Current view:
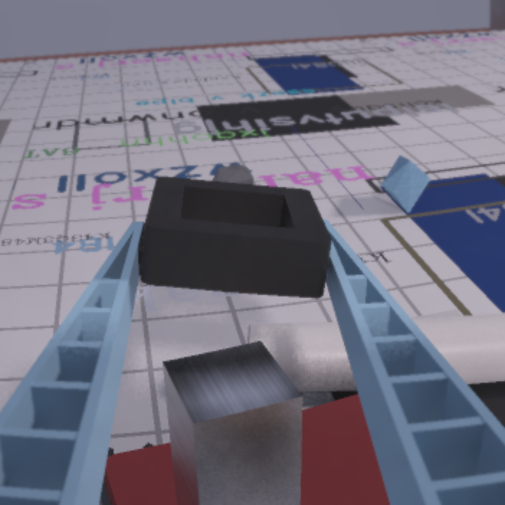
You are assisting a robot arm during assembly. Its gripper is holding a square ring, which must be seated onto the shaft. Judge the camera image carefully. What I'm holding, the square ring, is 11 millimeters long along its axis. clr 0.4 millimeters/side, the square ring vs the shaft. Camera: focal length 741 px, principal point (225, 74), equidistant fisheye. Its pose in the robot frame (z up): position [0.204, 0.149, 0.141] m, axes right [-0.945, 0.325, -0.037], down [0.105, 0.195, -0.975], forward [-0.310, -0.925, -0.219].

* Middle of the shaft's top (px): (229, 379)
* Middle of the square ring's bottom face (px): (230, 258)
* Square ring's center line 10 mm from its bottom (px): (235, 210)
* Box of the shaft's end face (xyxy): [162, 340, 302, 423]
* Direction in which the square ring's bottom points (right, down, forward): [-0.10, 0.99, 0.13]
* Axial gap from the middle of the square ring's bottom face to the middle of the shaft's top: 15 mm
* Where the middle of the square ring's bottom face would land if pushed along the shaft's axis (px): (232, 322)
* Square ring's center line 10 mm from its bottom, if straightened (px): (228, 211)

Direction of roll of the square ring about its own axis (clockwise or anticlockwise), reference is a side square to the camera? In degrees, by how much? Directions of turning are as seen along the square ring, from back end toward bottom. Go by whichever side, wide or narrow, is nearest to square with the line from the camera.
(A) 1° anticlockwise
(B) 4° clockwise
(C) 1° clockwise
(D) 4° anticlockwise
D

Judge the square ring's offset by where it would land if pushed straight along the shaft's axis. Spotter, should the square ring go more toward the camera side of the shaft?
Yes

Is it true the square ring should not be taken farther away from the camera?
Yes

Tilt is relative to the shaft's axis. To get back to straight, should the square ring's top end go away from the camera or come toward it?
Toward

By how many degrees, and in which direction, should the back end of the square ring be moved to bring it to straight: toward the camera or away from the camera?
5°, toward the camera

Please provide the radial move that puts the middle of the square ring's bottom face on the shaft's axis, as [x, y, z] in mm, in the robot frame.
[7.1, 18.4, 0.0]

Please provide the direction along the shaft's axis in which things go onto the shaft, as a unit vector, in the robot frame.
[0.00, 0.00, -1.00]

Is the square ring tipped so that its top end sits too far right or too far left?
right

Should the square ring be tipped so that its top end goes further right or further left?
left

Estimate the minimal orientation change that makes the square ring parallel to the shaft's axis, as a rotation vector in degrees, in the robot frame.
[-2, 9, 0]

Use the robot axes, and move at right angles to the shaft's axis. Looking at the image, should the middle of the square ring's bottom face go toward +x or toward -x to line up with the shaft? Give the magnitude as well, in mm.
+x, 7 mm

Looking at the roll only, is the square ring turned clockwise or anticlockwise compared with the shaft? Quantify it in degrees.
Clockwise, 18°

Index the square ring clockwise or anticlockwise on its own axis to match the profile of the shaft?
Anticlockwise
